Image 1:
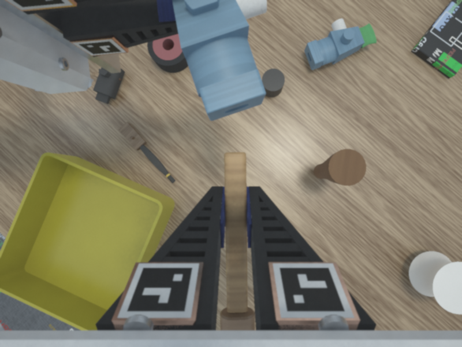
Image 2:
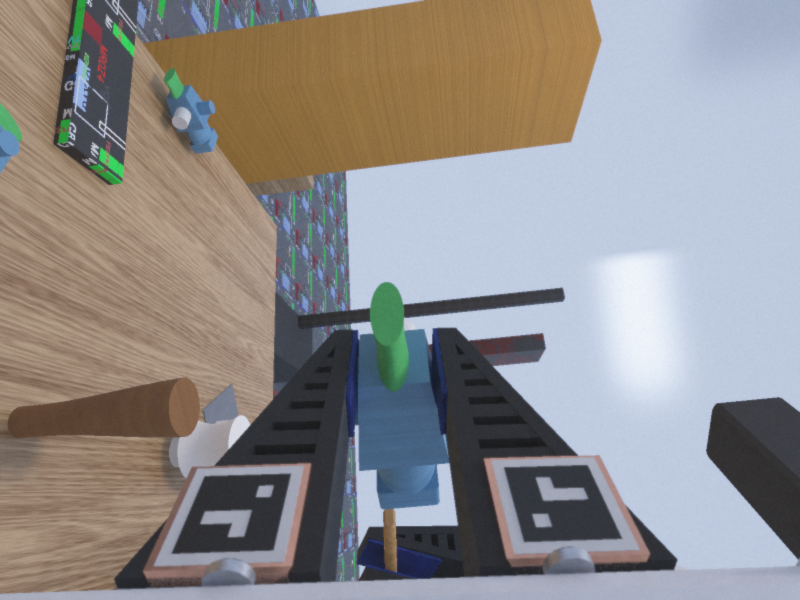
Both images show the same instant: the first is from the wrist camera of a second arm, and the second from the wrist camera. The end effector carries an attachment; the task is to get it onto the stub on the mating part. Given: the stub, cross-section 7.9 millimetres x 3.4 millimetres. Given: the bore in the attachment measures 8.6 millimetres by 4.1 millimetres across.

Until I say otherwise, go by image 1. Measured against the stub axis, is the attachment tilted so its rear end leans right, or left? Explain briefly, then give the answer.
Leading end at (236, 108)
30 mm back along its center line: (207, 23)
If it were straight, that would be at (235, 15)
The difference has a component of 27.7 px left
At about 3.02 px/mm, that's 27.7 / 3.02 = 9.2 mm
Its rear end leans asin(9.2 / 30) = 18° that way, so its leading end points right
Final answer: left
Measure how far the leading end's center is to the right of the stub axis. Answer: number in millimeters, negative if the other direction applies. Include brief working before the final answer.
Leading end at (236, 108), stub at (235, 152)
Gap along the axis ≈ 14.7 mm
Pushed straight on, it lands at (237, 152)
Its miss has a component of 2.1 px right
Scale that way ≈ 2.85 px/mm
Offset = 2.1 / 2.85 = 0.7 mm
Final answer: 0.7
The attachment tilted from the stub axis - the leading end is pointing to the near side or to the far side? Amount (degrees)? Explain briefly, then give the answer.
If it were straight, the attachment would be seen about 98° from end-on
It's seen about 101° from end-on
Its rear end leans 101 - 98 = 3° to the far side, so its leading end points to the near side
Final answer: near side, 3 degrees
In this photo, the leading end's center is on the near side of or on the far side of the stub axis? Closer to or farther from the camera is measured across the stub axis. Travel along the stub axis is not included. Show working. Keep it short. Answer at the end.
Image 1: leading end at (236, 108), stub at (235, 152)
Image 2: leading end at (408, 472), stub at (389, 516)
Let g be the gap along the axis, d the offset away from image 1's camera, and s the offset to the right in image 1
s ≈ 0.7 mm
In image 1 it looks 14.6 mm out along the axis: 1.0 g + 0.01 d = 14.6
In image 2 it looks 5.4 mm across the axis (right is positive): -1.0 d + 0.04 s = 5.4
Solving: g = 14.7 mm, d = -5.4 mm
Final answer: near side
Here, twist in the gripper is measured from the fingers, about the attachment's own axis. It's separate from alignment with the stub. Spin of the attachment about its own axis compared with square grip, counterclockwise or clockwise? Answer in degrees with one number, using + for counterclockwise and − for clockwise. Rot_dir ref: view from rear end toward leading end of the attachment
1
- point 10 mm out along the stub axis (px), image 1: (234, 124)
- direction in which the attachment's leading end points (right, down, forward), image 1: [0.32, 0.95, 0.02]
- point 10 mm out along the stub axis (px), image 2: (388, 488)
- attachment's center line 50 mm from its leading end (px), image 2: (390, 339)
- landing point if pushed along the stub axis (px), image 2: (408, 514)
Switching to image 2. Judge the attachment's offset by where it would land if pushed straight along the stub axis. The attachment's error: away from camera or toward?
Away from the camera.
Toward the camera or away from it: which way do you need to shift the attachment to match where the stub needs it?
Toward
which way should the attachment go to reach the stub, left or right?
left
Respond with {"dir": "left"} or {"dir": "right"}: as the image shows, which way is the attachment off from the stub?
{"dir": "right"}
